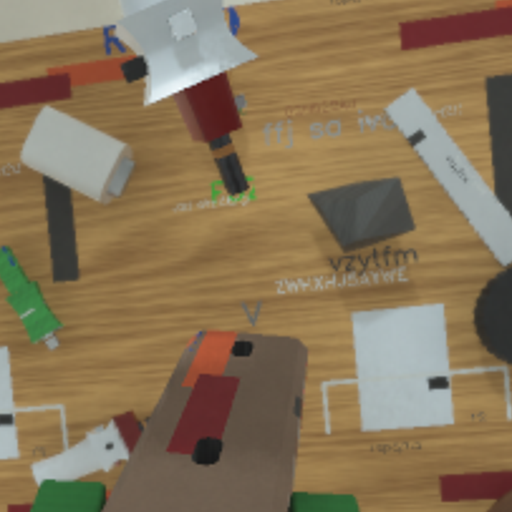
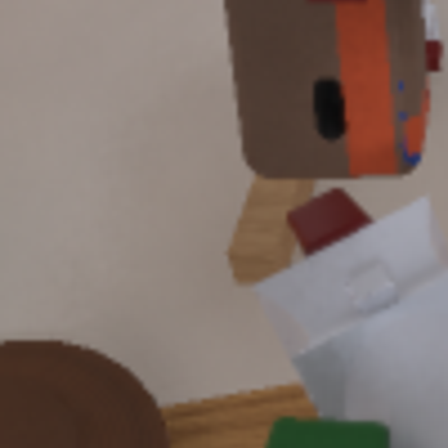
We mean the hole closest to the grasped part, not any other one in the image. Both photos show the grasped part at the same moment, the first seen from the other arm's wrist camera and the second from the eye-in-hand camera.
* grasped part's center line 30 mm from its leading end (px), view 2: [411, 372]
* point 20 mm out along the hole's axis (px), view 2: [308, 182]
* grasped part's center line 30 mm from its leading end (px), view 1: [175, 27]
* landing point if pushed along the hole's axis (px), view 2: [350, 117]
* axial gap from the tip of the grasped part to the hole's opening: 30 mm
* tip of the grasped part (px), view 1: [238, 190]
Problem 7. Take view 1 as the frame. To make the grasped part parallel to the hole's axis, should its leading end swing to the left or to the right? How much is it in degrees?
left, 24°
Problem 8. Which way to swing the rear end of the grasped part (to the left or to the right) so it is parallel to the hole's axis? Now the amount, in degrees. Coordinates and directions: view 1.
right, 24°
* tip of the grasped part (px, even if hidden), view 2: [319, 233]
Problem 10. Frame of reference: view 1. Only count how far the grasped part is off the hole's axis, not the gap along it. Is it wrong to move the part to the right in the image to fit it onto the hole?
No
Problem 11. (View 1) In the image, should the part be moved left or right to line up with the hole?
Right
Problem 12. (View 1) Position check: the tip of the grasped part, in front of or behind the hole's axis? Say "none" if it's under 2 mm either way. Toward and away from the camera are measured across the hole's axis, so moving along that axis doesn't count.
none
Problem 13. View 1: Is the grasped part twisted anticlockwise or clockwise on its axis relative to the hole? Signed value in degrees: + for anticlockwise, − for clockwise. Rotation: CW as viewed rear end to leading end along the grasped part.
17
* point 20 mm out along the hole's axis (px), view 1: [248, 246]
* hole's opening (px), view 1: [242, 348]
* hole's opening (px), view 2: [329, 109]
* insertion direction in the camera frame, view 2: [0.06, -0.47, 0.88]
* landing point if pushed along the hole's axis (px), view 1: [229, 345]
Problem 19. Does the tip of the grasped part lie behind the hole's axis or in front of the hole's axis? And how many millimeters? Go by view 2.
0 mm
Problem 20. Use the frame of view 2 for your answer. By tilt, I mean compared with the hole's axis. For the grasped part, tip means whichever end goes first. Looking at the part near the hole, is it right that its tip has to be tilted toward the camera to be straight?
Yes
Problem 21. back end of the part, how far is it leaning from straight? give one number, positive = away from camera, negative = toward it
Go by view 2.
-9°
